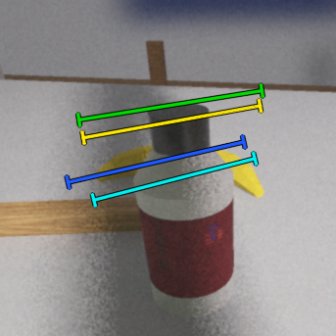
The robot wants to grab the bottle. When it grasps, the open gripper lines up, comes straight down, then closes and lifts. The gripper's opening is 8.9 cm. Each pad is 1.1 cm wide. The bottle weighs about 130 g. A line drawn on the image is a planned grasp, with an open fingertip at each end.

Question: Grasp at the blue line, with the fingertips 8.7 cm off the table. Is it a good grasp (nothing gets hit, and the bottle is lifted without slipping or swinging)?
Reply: Yes
